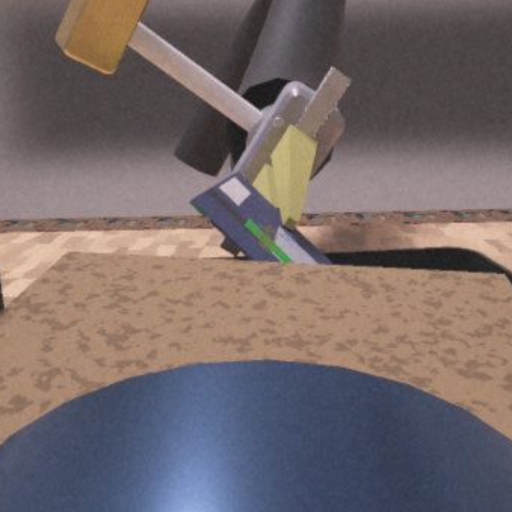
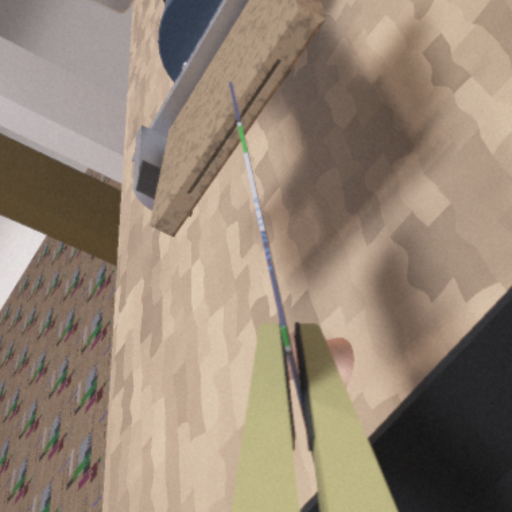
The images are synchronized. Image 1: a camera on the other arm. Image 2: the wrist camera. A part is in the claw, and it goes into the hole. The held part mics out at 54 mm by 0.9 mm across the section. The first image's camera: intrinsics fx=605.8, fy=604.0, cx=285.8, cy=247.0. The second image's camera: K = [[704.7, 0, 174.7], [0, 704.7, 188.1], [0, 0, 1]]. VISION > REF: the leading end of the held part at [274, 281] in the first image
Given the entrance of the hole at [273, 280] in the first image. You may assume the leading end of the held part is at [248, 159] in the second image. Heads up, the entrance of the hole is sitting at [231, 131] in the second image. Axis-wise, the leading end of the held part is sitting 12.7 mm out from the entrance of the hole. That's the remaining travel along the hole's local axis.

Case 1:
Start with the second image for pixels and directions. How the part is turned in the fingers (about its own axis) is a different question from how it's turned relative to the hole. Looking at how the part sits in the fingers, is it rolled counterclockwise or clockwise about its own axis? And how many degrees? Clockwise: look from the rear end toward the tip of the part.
Counterclockwise, 11°
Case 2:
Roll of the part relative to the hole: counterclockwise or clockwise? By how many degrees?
Counterclockwise, 42°
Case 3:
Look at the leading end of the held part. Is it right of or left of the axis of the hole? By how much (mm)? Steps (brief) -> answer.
Tip at [248, 159], hole at [231, 131]
Gap along the axis ≈ 12.7 mm
Pushed straight in, it lands at [248, 138]
Its miss has a component of 17.6 px right
Scale that way ≈ 3.28 px/mm
Offset = 17.6 / 3.28 = 5.4 mm
=> Right, 5.4 mm
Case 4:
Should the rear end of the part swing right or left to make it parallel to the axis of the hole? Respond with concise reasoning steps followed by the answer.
Tip at [248, 159]
50 mm back along its center line: [275, 283]
If it were straight, that would be at [246, 272]
The difference has a component of 29.4 px right
At about 4.29 px/mm, that's 29.4 / 4.29 = 6.9 mm
Its rear end leans asin(6.9 / 50) = 8° that way, so its tip points left
=> Left
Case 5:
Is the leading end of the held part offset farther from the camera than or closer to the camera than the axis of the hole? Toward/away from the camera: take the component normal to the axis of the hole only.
Farther
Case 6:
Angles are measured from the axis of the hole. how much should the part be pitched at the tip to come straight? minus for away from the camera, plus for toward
-4°
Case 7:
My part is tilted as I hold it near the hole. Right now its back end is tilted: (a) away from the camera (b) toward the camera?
a
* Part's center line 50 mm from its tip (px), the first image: [284, 241]
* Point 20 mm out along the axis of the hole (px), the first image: [280, 247]
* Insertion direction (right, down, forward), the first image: [-0.06, 0.35, -0.94]
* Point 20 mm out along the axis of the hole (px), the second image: [229, 166]
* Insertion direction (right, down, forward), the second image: [0.09, -0.56, 0.82]
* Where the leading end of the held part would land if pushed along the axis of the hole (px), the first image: [269, 305]
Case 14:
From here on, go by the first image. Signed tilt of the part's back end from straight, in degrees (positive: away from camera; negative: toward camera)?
+9°
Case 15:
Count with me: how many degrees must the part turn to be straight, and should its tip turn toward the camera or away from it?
9 degrees, away from the camera.
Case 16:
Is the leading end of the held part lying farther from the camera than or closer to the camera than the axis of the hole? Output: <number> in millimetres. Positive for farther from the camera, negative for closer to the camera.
5.8
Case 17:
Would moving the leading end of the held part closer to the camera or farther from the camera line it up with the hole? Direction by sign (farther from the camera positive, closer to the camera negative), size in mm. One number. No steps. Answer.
-5.8
